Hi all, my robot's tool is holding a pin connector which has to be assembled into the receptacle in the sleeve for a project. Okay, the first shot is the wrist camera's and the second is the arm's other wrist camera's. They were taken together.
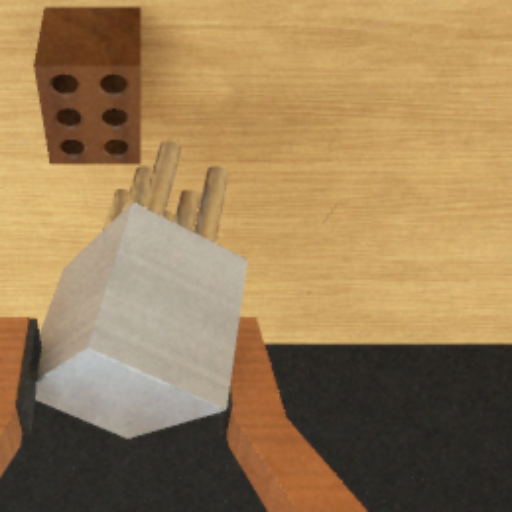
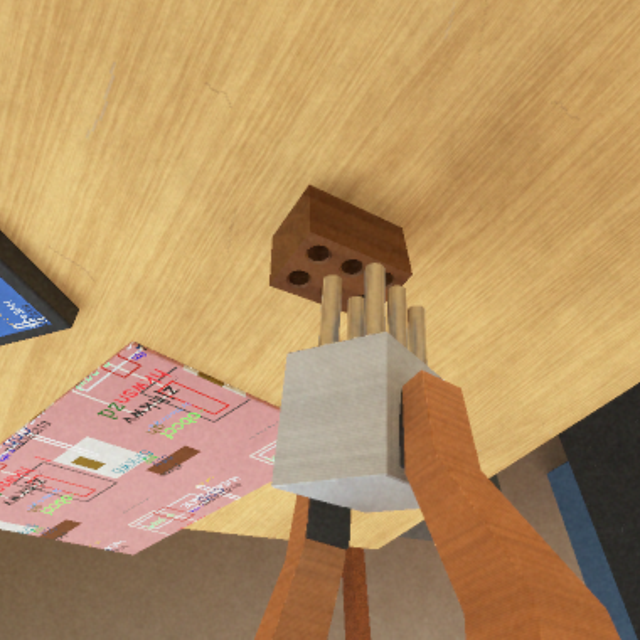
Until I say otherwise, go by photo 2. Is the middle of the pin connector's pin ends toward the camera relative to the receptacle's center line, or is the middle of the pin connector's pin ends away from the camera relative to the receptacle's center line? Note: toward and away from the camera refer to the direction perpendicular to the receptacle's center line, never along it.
Toward
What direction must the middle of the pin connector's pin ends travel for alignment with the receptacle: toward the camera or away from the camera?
Away
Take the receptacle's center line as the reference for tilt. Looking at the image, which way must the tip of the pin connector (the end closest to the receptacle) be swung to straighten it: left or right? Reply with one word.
left
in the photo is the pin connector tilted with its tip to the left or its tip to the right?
right
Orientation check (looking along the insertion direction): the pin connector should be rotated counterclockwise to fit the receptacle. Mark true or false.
True
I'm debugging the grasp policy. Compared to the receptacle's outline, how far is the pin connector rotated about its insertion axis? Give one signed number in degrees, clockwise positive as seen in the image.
27°
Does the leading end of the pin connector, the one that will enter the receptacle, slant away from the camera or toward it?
toward
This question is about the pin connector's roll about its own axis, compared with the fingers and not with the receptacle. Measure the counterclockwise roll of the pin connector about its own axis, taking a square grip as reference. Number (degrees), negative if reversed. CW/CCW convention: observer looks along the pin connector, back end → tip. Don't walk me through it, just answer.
-26
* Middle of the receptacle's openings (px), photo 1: (91, 119)
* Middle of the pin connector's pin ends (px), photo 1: (168, 184)
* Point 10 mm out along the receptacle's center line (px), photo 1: (89, 148)
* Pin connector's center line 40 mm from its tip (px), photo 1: (122, 356)
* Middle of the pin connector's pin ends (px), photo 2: (376, 295)
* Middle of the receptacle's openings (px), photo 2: (341, 280)
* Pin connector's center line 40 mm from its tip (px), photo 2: (374, 456)
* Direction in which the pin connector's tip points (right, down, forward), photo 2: [0.00, -0.81, 0.58]
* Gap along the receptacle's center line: 2.29 cm
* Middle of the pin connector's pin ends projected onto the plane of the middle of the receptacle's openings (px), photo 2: (368, 237)
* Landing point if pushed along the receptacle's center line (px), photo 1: (165, 112)
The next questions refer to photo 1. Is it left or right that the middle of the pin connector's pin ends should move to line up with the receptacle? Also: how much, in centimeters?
Left, 1.90 cm
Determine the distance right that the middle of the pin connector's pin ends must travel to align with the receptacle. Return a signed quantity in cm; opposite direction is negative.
-1.90
